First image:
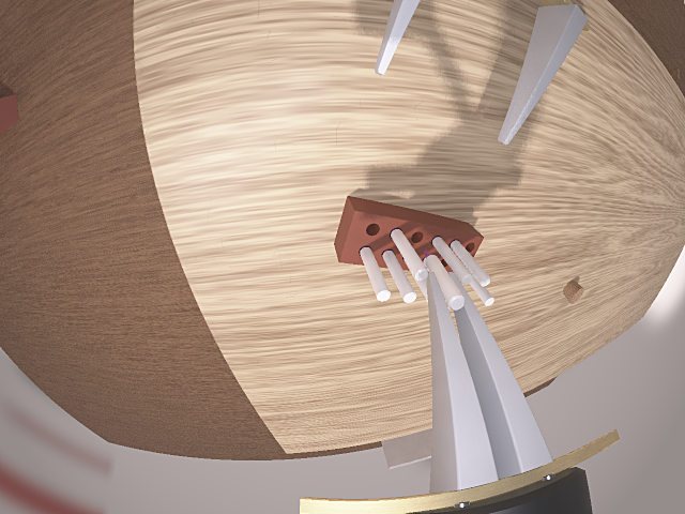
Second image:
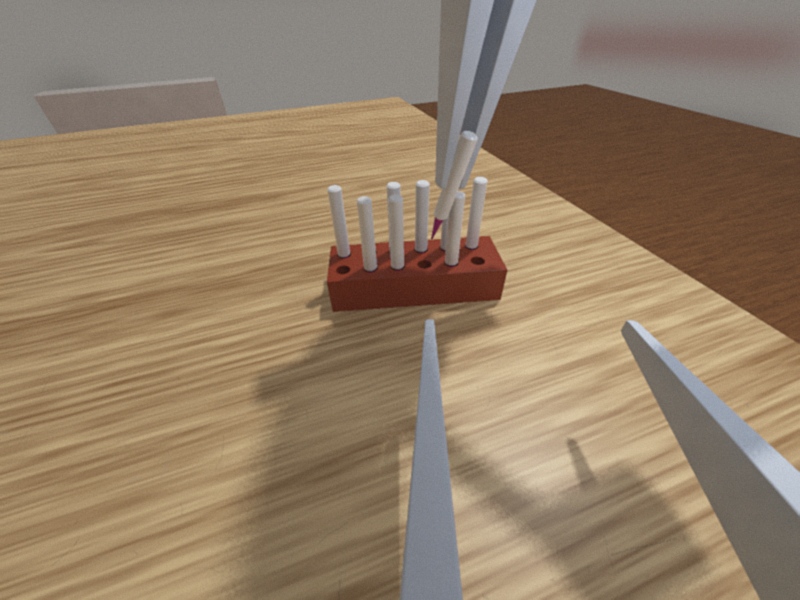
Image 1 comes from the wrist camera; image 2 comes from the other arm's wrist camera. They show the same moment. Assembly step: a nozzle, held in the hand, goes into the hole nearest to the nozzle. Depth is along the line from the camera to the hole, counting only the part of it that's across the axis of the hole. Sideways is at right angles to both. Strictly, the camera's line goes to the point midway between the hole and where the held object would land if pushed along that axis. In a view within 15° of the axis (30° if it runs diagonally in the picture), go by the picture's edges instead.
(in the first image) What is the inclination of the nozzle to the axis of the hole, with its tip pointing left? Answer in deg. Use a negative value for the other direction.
-2

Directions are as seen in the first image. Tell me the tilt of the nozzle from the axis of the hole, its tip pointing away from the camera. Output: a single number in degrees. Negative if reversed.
15

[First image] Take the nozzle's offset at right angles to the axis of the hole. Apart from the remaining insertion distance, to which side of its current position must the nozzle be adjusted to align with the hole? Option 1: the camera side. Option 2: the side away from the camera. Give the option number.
2

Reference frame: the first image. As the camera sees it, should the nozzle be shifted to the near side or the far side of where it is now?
the far side

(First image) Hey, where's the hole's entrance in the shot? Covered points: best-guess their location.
(417, 237)

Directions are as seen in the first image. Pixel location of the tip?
(424, 249)

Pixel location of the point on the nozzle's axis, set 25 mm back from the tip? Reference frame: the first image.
(434, 265)

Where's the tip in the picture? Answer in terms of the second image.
(431, 238)

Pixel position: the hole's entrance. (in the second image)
(424, 264)

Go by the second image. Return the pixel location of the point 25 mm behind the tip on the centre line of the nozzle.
(443, 205)

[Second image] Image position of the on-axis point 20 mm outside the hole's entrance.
(425, 239)

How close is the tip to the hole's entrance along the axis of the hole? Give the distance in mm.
21.0 mm

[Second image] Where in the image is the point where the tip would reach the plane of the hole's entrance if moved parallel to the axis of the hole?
(430, 265)

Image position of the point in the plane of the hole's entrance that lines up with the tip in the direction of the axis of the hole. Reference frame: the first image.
(413, 234)
